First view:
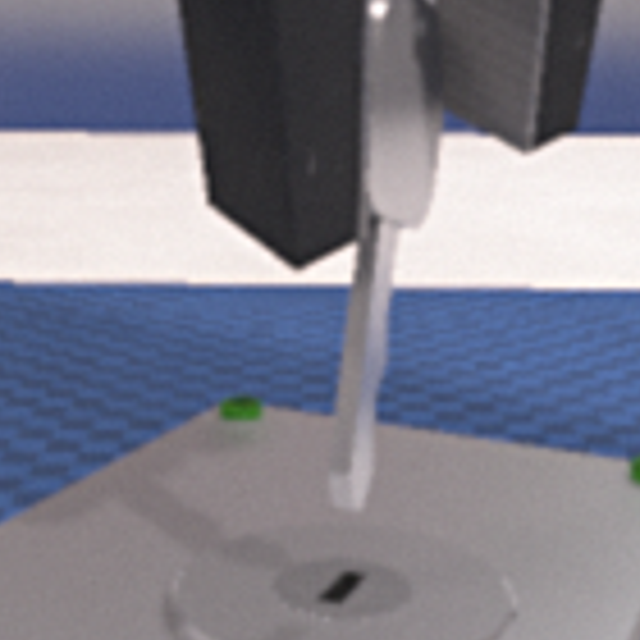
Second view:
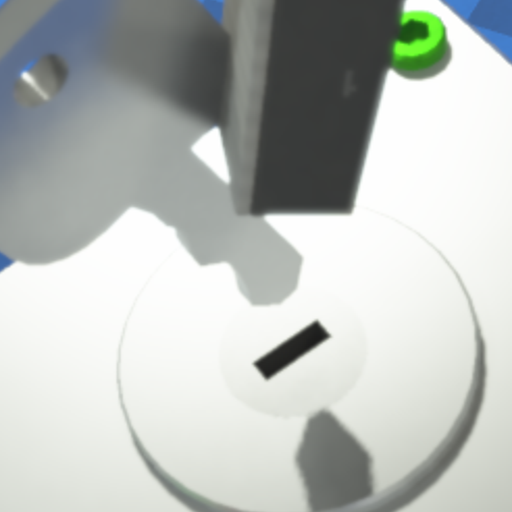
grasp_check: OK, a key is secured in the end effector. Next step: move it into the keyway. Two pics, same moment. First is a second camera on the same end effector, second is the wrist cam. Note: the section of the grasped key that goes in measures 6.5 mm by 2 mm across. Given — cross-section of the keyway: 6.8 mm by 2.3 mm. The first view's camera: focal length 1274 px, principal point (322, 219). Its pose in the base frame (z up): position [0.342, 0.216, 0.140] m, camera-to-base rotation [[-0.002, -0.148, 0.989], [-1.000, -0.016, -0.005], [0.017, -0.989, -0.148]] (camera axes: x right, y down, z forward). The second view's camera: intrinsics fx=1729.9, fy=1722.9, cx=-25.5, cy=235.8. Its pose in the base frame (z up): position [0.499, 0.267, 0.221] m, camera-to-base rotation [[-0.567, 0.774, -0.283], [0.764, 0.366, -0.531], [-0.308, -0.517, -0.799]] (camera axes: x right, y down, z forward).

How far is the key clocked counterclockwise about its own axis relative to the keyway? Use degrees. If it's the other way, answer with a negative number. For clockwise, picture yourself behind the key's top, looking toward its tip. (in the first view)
2
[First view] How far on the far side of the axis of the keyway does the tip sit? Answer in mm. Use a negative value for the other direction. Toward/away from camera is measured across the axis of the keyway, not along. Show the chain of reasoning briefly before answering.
The first view: tip at (347, 507), keyway at (342, 587)
The second view: tip at (281, 289), keyway at (291, 350)
Let g be the gap along the axis, d the offset away from the first view's camera, and s the offset to the right in the first view
s ≈ 0.3 mm
In the first view it looks 6.8 mm out along the axis: 0.91 g + 0.42 d = 6.8
In the second view it looks 4.9 mm out along the axis: 0.49 g - 0.57 d + 0.66 s = 4.9
Solving: g = 8.1 mm, d = -1.3 mm
Final answer: -1.3
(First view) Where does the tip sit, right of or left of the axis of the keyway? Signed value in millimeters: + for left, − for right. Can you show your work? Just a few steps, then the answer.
Tip at (347, 507), keyway at (342, 587)
Gap along the axis ≈ 8.1 mm
Pushed straight in, it lands at (345, 594)
Its miss has a component of 3.3 px right
Scale that way ≈ 11.23 px/mm
Offset = 3.3 / 11.23 = 0.3 mm
Final answer: -0.3
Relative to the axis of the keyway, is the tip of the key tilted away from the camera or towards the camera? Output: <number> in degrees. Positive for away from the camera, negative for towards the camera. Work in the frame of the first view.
-14
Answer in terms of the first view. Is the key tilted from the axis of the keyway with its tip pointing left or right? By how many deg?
6° left
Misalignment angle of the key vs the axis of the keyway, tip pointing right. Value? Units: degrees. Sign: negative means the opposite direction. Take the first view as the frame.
-6
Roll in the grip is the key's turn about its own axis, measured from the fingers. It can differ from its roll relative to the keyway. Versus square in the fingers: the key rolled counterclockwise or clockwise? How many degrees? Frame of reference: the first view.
35° counterclockwise
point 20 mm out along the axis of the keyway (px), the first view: (347, 370)
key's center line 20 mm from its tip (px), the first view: (374, 280)
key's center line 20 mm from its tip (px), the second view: (177, 198)
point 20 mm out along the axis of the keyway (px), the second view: (249, 227)
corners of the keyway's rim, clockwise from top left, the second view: (251, 363), (317, 318), (332, 336), (266, 381)
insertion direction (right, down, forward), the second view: [0.31, 0.52, 0.80]
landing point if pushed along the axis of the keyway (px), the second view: (297, 336)
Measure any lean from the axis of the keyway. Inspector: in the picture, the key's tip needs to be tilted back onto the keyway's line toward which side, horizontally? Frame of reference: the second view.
Left
